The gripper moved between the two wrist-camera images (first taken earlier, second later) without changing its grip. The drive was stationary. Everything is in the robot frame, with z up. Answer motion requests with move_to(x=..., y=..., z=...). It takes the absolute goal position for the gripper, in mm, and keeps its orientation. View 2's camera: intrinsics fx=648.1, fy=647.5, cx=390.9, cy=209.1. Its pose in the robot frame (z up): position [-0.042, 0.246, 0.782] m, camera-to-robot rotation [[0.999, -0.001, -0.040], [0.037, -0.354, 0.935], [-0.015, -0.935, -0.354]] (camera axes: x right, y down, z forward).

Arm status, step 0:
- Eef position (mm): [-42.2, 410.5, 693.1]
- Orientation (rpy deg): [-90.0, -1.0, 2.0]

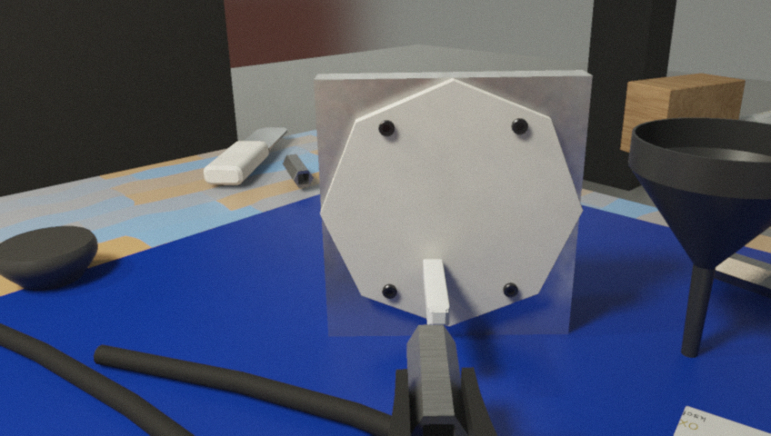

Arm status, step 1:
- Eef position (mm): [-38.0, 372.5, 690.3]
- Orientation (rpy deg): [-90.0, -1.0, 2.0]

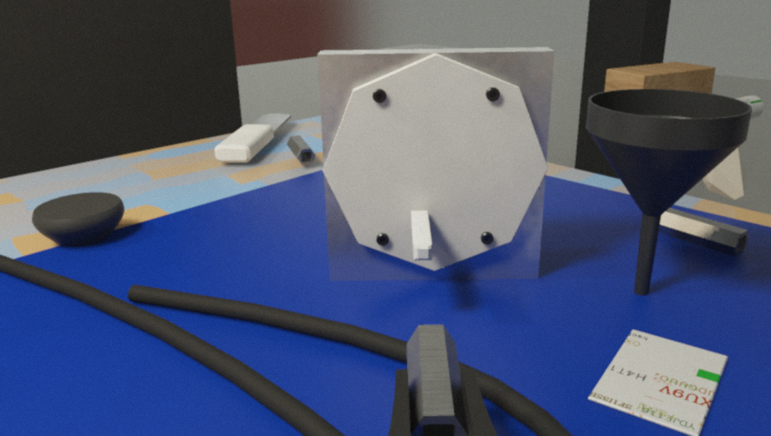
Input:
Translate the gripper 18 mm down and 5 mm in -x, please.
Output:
move_to(x=-43.0, y=372.5, z=672.3)
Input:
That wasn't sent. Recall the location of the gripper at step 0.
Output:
[-42.2, 410.5, 693.1]
